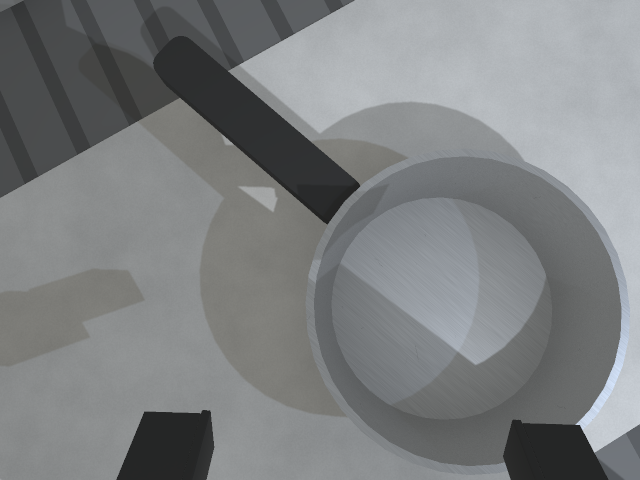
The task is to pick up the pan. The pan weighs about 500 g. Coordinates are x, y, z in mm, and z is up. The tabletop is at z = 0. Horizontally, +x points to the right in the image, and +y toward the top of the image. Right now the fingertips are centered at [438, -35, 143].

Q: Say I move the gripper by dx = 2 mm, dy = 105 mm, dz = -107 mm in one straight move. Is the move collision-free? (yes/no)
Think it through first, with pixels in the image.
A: Path of the gripper's tip: [359, 432] to [347, 149]
Height above the table: 143 mm to 36 mm
After 130 mm, a finger hits the pan at [434, 159].
Answer: no

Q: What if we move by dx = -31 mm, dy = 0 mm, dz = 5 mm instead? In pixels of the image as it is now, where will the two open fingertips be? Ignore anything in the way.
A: [80, 433] and [384, 442]

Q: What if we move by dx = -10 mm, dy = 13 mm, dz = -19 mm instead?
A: [193, 368] and [448, 375]

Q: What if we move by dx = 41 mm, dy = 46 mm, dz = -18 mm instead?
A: [368, 251] and [620, 258]

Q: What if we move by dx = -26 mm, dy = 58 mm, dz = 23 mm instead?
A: [80, 184] and [412, 193]
